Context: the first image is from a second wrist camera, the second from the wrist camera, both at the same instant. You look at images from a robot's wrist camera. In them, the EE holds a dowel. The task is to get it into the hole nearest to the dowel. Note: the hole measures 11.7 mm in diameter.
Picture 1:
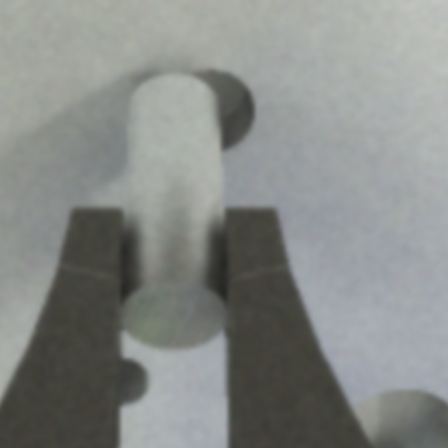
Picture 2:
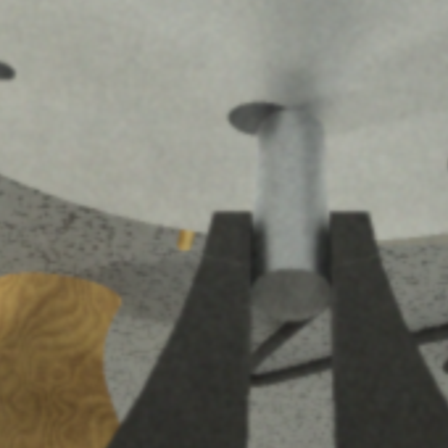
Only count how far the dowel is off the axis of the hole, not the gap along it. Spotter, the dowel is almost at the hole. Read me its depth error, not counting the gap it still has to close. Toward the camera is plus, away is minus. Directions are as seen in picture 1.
+2 mm

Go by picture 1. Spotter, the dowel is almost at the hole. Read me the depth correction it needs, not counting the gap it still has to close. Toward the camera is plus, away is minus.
-2 mm

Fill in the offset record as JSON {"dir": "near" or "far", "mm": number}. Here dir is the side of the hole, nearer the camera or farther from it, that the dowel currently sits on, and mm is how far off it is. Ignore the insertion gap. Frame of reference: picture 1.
{"dir": "near", "mm": 2}

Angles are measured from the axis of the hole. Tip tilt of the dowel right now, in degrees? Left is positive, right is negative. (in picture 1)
-5°

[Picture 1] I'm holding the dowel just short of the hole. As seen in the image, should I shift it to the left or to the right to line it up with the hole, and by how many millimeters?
To the right, 5 mm

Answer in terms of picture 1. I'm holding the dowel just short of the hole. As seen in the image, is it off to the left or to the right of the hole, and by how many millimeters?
To the left, 5 mm

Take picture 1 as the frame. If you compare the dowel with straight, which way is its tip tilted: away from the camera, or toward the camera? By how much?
Toward the camera, 20 degrees

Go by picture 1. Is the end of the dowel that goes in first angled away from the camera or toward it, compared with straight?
toward

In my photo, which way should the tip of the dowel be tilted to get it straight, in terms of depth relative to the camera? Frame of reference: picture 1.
Away from the camera
